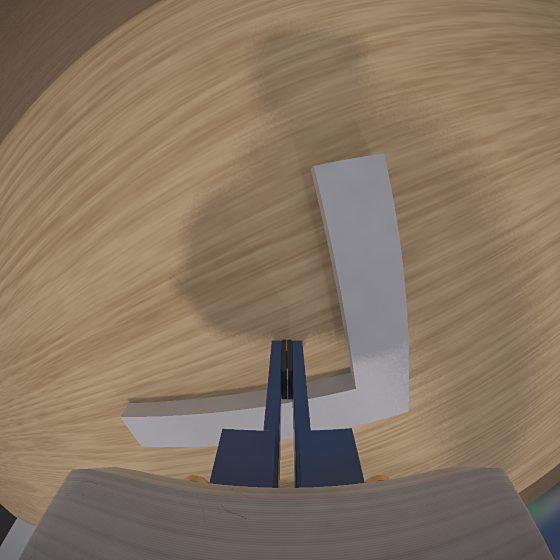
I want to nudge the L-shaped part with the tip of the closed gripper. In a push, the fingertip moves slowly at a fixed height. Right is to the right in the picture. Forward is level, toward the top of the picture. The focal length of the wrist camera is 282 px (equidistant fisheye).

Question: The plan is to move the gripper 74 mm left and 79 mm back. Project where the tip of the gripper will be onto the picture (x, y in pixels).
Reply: (171, 446)

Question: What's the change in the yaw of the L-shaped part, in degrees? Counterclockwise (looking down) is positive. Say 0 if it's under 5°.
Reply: 16

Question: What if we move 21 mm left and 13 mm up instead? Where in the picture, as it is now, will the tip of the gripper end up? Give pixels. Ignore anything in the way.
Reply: (238, 369)

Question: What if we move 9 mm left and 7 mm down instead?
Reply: (268, 345)
